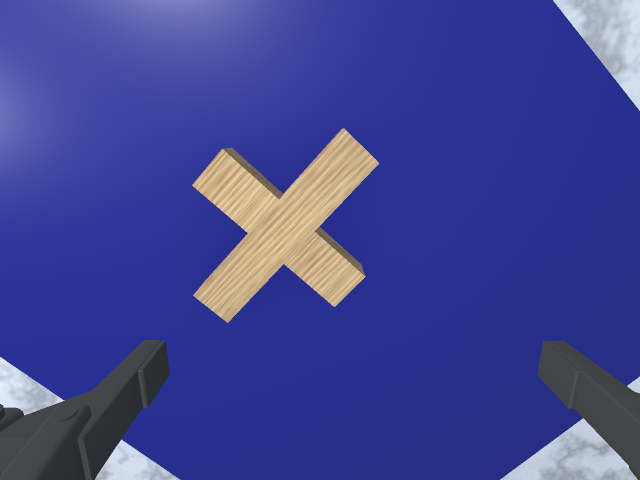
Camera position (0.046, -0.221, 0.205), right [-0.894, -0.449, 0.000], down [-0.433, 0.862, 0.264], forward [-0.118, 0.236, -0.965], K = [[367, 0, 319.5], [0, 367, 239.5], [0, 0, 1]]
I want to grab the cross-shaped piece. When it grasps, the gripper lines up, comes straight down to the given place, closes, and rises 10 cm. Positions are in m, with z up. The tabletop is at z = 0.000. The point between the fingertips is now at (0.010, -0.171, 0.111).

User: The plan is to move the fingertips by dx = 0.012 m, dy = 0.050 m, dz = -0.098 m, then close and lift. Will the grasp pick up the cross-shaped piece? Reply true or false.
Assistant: false

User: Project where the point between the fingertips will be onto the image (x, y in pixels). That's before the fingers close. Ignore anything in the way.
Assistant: (279, 320)

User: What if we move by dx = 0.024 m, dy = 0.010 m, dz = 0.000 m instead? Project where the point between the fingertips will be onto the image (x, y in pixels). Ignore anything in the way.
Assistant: (265, 351)

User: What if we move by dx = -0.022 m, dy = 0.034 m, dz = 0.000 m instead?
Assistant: (365, 468)

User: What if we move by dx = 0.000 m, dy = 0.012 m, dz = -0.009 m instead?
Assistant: (333, 371)

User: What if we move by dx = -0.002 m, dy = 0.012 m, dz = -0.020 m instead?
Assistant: (339, 353)

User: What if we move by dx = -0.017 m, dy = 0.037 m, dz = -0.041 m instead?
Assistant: (339, 386)

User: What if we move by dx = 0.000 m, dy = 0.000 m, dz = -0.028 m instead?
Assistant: (348, 314)

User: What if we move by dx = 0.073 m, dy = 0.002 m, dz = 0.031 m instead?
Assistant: (18, 307)
